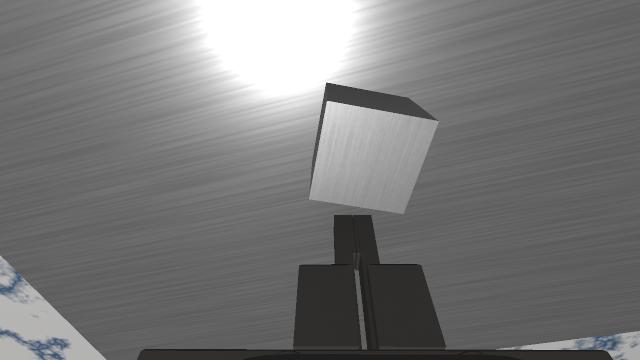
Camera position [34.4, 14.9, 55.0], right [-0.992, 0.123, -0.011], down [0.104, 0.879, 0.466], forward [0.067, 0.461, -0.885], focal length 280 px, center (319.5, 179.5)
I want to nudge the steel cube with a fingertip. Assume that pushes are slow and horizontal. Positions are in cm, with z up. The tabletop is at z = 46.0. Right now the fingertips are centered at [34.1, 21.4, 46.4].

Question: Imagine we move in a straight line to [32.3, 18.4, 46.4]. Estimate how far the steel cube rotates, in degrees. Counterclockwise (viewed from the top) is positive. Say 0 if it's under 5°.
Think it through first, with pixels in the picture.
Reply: The push goes from [351, 223] to [399, 145].
In the picture, it goes mostly up.
The center of mass is at [362, 144]. Projected to the push's height, it's at [359, 134].
The push's line passes right of the center of mass.
Pushing up, right of the center of mass, turns it counterclockwise.
Answer: 35

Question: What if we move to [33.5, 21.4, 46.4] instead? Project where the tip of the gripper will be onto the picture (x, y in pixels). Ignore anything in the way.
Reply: [366, 221]

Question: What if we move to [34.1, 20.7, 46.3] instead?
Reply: [350, 208]
